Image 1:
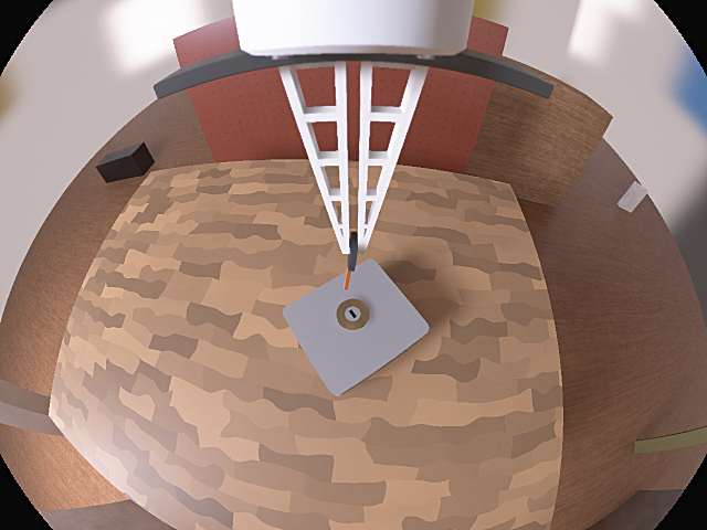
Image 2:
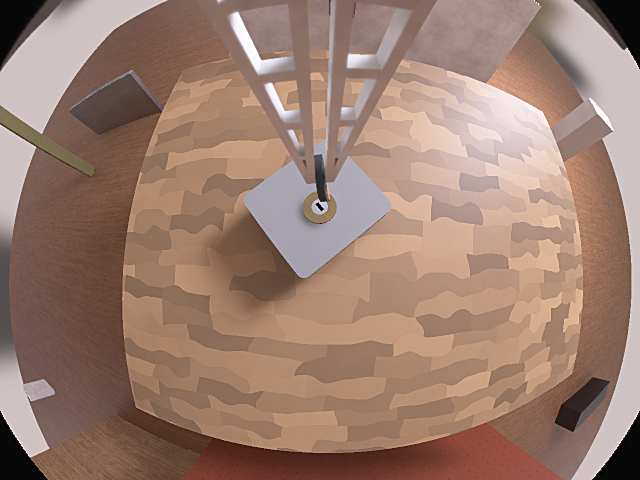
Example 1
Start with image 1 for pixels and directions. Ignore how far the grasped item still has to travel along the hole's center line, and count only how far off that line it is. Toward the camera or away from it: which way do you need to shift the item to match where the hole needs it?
Toward
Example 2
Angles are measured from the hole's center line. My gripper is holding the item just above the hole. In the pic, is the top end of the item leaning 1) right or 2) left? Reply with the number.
1
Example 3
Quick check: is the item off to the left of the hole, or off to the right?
It's off to the left.
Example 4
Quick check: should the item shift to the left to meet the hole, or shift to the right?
It should shift to the right.
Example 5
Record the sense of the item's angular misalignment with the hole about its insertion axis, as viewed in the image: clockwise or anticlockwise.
clockwise
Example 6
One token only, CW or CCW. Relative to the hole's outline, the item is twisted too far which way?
CW
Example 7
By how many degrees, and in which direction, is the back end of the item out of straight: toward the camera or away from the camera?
6.0°, away from the camera
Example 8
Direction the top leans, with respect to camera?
Away from the camera.
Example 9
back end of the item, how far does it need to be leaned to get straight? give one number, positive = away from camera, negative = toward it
-6.0°
